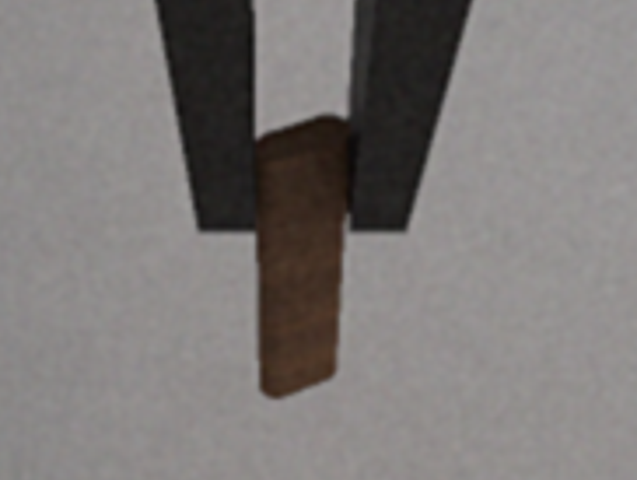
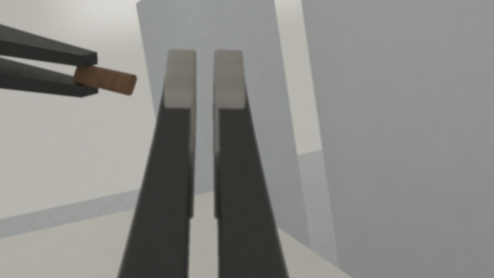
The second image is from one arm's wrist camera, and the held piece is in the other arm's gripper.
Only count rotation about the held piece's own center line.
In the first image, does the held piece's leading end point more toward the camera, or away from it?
away
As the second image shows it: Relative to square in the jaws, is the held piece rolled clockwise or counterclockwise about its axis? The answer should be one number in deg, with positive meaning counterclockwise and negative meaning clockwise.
-25
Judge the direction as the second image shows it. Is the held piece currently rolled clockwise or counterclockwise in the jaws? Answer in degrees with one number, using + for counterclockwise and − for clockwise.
-25
